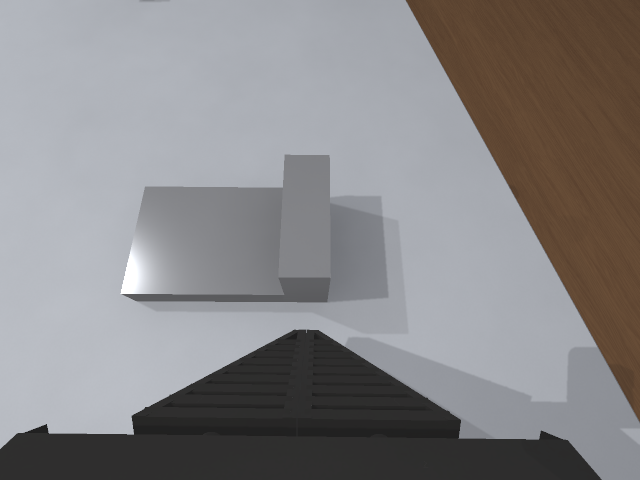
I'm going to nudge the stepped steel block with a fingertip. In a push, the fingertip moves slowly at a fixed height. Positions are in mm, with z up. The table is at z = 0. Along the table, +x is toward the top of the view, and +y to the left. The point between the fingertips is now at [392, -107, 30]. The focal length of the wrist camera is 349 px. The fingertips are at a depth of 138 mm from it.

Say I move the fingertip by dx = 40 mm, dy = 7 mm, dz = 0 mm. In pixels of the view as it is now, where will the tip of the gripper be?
[291, 252]

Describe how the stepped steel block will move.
It slides, and turns counterclockwise by about 15° (seen from above).
